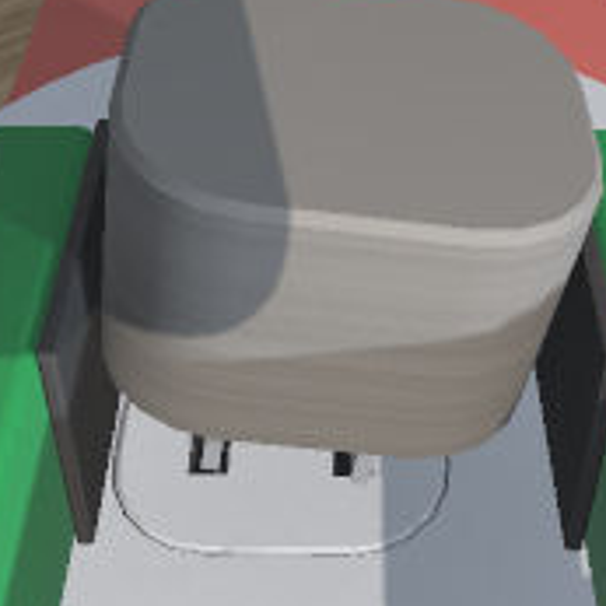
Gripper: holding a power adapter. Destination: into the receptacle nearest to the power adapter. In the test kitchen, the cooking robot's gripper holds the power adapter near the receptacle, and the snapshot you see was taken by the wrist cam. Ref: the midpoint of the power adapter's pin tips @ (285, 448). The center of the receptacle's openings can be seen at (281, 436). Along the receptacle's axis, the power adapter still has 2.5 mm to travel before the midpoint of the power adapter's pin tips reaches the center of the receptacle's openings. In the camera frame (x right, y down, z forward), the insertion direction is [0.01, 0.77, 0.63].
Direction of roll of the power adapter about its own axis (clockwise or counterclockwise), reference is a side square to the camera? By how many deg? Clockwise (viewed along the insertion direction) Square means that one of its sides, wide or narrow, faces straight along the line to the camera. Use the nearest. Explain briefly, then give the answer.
Across its tip, its midline runs from (203, 440) to (365, 456)
Square to the camera, that would run from (205, 431) to (365, 466)
So it's rolled about 8° counterclockwise
Final answer: Counterclockwise, 8°
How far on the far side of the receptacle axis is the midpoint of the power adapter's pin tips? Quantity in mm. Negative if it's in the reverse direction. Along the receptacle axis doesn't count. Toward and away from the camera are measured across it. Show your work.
Tip at (285, 448), receptacle at (281, 436)
Gap along the axis ≈ 2.5 mm
Pushed straight in, it lands at (285, 466)
Its miss has a component of 30.1 px towards the camera
Scale that way ≈ 9.25 px/mm
Offset = 30.1 / 9.25 = 3.3 mm
Final answer: -3.3
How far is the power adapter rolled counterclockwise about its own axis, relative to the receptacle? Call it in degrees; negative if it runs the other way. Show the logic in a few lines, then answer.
Across its tip, its midline runs from (203, 440) to (365, 456)
Matched to the receptacle, that would run from (203, 440) to (365, 456)
So it's rolled about 0°
Final answer: 0
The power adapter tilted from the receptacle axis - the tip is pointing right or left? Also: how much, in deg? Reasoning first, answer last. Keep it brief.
Tip at (285, 448)
30 mm back along its center line: (338, 194)
If it were straight, that would be at (277, 188)
The difference has a component of 60.6 px right
At about 14.09 px/mm, that's 60.6 / 14.09 = 4.3 mm
Its tail end leans asin(4.3 / 30) = 8° that way, so its tip points left
Final answer: Left, 8°
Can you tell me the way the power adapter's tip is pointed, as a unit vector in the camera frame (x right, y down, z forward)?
[-0.14, 0.76, 0.64]
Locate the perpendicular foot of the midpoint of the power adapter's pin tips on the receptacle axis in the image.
(281, 418)
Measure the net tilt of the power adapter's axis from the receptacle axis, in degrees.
8°
